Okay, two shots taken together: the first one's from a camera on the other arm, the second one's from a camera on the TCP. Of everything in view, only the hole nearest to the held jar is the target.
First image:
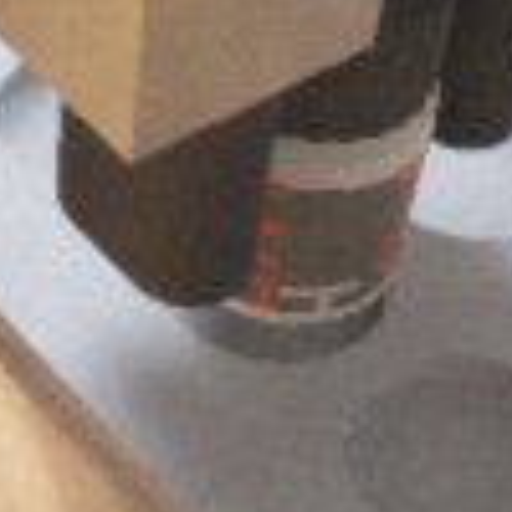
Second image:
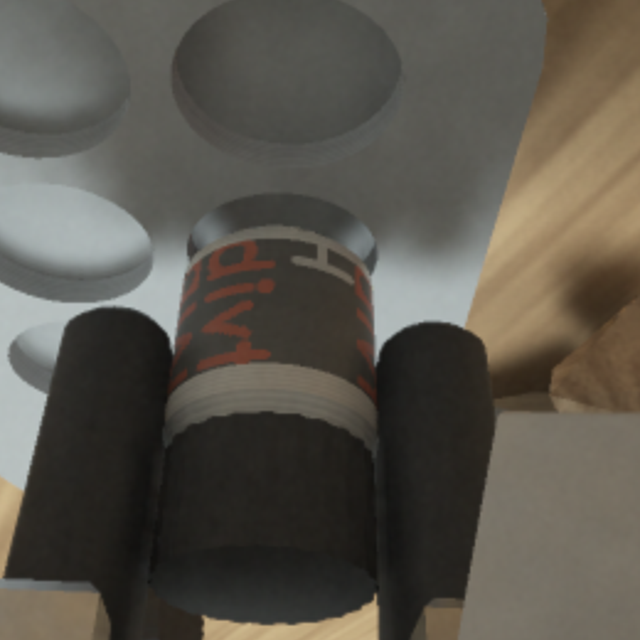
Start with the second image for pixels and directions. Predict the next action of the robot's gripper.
It's lined up and straight, so slide it straight in.
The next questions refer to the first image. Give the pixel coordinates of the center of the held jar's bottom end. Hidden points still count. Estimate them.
[281, 249]
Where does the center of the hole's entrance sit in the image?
[273, 269]
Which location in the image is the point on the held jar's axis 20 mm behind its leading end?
[310, 89]
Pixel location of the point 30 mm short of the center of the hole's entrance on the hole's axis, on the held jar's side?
[316, 24]
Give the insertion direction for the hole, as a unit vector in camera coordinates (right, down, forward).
[-0.02, 0.73, 0.68]
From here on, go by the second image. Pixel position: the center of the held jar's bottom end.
[278, 274]
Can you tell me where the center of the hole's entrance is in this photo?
[282, 256]
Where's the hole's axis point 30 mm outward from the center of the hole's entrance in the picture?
[270, 501]
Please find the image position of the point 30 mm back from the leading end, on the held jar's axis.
[266, 529]
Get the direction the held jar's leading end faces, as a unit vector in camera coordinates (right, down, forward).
[0.03, -0.72, 0.69]
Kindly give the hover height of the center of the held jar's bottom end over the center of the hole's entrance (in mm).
2.8 mm
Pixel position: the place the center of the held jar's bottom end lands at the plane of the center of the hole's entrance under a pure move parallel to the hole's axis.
[279, 255]
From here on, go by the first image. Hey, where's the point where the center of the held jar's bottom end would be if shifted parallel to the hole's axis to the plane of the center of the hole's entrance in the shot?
[277, 269]
